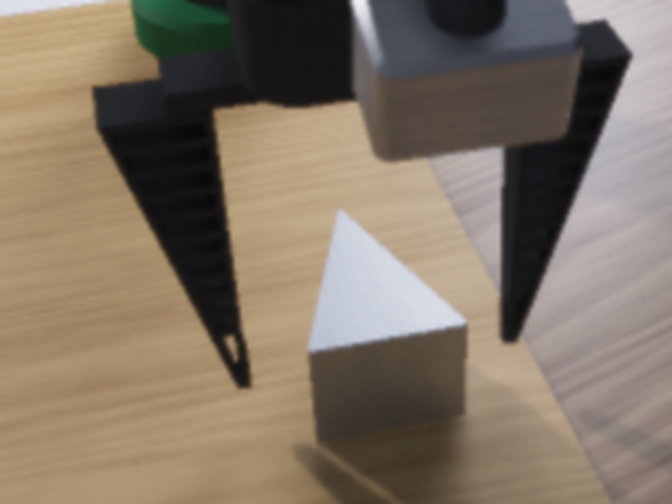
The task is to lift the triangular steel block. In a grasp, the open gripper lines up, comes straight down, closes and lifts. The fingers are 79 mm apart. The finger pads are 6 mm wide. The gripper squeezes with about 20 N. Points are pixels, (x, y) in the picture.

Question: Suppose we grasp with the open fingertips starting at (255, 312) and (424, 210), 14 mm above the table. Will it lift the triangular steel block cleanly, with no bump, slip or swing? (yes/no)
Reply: no
